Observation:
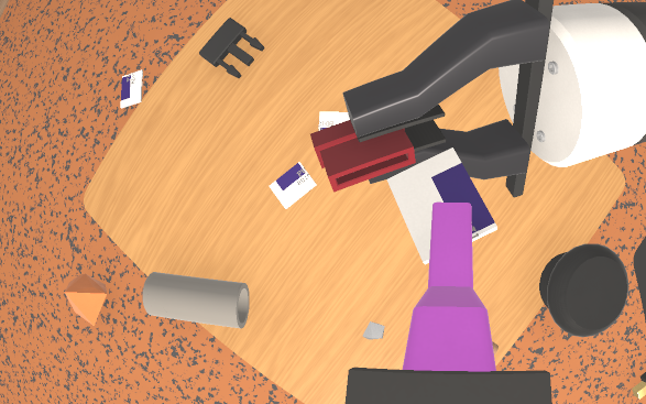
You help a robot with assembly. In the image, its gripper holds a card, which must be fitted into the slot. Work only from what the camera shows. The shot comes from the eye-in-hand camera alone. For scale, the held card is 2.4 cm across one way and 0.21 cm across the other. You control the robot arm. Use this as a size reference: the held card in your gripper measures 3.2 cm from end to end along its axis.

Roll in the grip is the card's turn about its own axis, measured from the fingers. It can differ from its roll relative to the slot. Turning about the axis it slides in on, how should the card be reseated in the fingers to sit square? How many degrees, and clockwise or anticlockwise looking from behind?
15 degrees clockwise
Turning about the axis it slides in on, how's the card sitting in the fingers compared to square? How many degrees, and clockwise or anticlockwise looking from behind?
15 degrees anticlockwise
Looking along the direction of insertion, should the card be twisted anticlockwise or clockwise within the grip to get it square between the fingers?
clockwise
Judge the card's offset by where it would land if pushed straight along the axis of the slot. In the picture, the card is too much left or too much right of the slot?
Too much right
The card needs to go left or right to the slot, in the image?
Left
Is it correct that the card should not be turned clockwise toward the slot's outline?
No
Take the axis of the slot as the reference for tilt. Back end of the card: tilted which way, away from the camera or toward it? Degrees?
Away from the camera, 8°
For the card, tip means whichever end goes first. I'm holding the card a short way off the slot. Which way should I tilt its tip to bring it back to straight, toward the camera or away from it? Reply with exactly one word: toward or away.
away
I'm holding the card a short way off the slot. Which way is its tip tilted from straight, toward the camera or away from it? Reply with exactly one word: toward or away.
toward
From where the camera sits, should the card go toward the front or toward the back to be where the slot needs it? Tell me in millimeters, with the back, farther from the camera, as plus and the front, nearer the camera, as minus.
-3.5 mm
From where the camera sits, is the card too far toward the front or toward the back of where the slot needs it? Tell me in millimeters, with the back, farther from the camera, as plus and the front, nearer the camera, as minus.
+3.5 mm
